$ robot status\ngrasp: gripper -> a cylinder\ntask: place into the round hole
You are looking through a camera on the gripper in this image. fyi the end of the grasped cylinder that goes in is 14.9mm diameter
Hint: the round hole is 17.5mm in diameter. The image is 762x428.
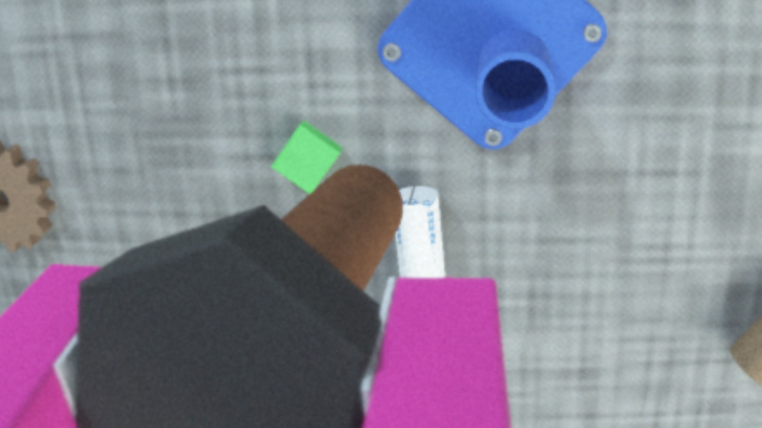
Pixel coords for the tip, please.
(360, 206)

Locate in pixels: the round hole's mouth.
(515, 91)

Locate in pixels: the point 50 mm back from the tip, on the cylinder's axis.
(281, 306)

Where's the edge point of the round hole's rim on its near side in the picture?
(522, 59)

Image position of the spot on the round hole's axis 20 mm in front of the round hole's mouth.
(515, 114)

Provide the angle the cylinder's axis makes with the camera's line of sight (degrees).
17.1°

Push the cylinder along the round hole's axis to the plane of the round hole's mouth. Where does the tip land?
(414, 80)

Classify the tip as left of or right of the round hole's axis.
Left

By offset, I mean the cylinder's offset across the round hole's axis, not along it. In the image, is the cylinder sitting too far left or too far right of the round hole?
Left

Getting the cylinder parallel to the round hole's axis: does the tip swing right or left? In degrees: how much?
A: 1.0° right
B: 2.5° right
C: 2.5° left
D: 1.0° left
C

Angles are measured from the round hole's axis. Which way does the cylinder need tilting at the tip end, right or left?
Left

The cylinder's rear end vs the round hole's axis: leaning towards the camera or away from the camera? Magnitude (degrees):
Towards, 11.1°

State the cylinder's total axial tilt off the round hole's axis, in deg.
11.4°
